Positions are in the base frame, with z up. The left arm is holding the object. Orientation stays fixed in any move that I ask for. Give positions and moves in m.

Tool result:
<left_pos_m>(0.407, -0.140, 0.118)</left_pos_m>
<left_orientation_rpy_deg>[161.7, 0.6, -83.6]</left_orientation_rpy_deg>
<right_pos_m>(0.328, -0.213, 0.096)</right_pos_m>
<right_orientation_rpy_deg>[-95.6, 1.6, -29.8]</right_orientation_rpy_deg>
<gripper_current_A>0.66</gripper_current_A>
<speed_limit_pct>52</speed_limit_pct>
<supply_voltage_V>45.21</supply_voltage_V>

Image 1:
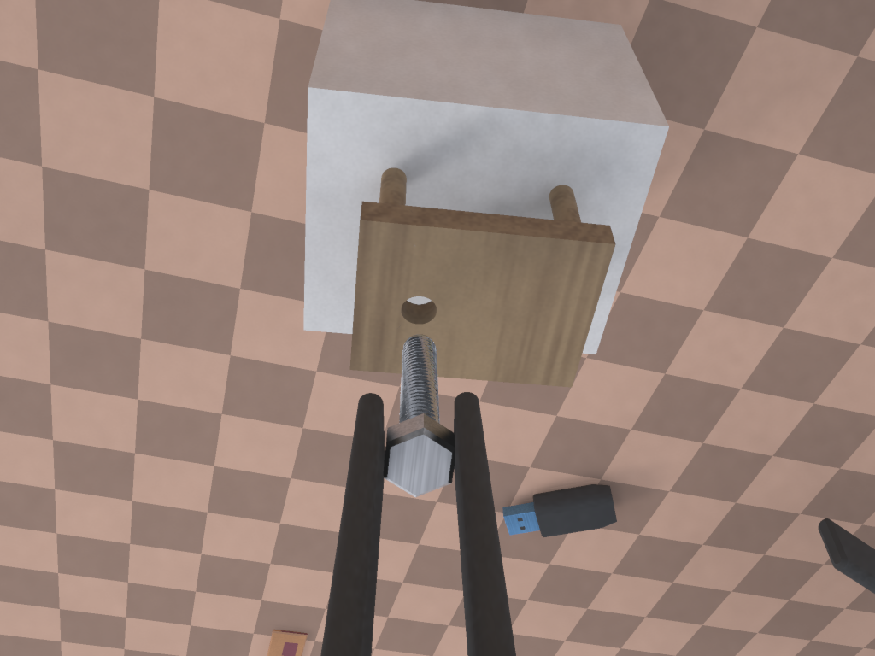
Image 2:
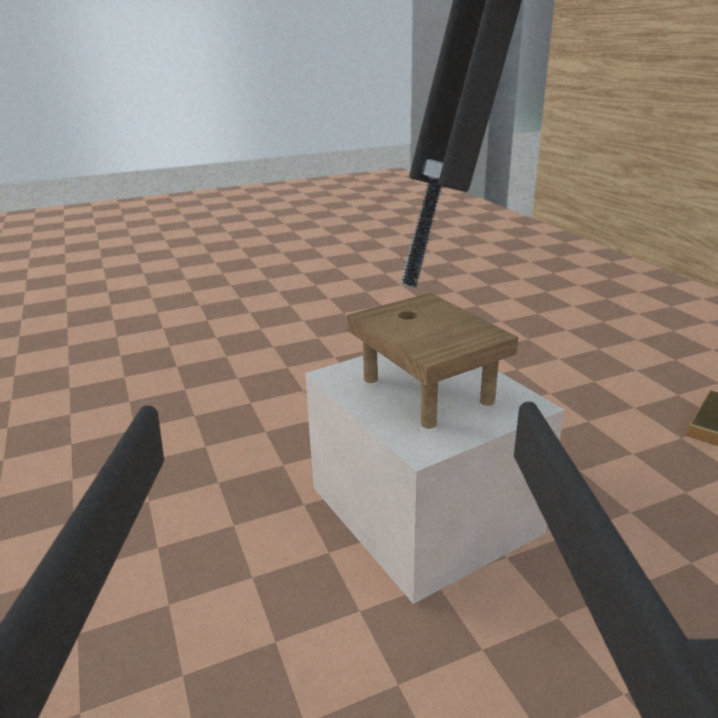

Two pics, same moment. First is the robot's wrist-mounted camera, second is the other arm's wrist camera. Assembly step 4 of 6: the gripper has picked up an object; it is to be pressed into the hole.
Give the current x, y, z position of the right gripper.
(0.328, -0.213, 0.096)

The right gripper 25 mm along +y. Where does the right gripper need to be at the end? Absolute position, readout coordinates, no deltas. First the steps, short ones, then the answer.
Now at (0.328, -0.213, 0.096)
Move by (0.000, 0.025, 0.000)
x: 0.328 + 0.000 = 0.328
y: -0.213 + 0.025 = -0.188
z: 0.096 + 0.000 = 0.096
Answer: (0.328, -0.188, 0.096)

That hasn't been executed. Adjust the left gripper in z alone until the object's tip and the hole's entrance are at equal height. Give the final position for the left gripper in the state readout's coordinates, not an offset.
(0.407, -0.140, 0.107)
